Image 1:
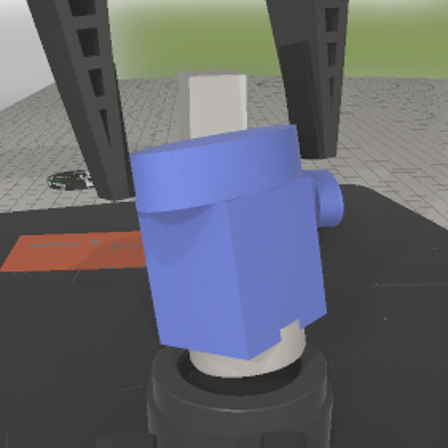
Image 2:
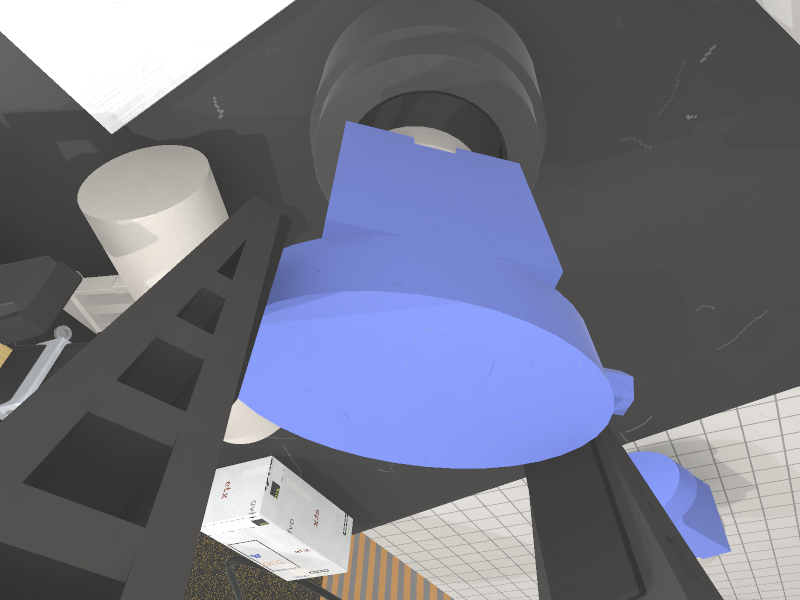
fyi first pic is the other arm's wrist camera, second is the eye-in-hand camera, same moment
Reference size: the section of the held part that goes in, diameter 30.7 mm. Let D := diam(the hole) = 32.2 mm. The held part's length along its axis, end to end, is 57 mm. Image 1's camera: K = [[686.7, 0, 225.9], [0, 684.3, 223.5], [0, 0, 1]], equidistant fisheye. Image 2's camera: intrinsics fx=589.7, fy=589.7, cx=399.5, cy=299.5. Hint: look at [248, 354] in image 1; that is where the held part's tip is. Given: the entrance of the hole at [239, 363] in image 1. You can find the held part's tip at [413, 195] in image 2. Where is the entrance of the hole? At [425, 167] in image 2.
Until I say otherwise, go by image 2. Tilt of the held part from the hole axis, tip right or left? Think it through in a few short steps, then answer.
Tip at [413, 195]
50 mm back along its center line: [420, 353]
If it were straight, that would be at [402, 392]
The difference has a component of 15.9 px right
At about 6.82 px/mm, that's 15.9 / 6.82 = 2.3 mm
Its tail end leans asin(2.3 / 50) = 3° that way, so its tip points left
Answer: Left

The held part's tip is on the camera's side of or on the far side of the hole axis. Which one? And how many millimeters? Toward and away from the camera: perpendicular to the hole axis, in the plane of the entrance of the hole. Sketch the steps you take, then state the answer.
Image 2: tip at [413, 195], hole at [425, 167]
Image 1: tip at [248, 354], hole at [239, 363]
Let g be the gap along the axis, d the offset away from image 2's camera, and s the offset to the right in image 2
s ≈ -2.4 mm
In image 2 it looks 5.8 mm out along the axis: 0.55 g + 0.83 d + 0.01 s = 5.8
In image 1 it looks 2.4 mm out along the axis: 0.87 g - 0.21 d + 0.44 s = 2.4
Solving: g = 4.9 mm, d = 3.8 mm
Answer: Far side, 3.8 mm

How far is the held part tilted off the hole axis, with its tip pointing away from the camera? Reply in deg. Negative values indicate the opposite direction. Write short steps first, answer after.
Tip at [413, 195]
50 mm back along its center line: [420, 353]
If it were straight, that would be at [402, 392]
The difference has a component of 35.5 px towards the camera
At about 4.11 px/mm, that's 35.5 / 4.11 = 8.6 mm
Its tail end leans asin(8.6 / 50) = 10° that way, so its tip points away from the camera
Answer: +10

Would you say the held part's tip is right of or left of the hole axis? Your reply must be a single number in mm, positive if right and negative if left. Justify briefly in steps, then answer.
Tip at [413, 195], hole at [425, 167]
Gap along the axis ≈ 4.8 mm
Pushed straight in, it lands at [414, 181]
Its miss has a component of 11.1 px left
Scale that way ≈ 4.69 px/mm
Offset = 11.1 / 4.69 = 2.4 mm
Answer: -2.4
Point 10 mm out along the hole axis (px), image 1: [239, 330]
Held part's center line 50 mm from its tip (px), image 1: [221, 167]
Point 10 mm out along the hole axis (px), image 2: [424, 195]
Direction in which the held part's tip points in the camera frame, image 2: [0.00, -0.59, 0.81]
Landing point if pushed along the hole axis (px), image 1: [248, 370]

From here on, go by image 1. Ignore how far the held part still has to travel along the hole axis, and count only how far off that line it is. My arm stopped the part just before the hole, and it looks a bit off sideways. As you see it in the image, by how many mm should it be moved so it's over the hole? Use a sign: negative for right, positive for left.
+2.4 mm

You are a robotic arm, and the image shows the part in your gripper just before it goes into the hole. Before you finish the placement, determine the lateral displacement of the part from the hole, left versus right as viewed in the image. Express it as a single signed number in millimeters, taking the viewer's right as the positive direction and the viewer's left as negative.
+2.4 mm
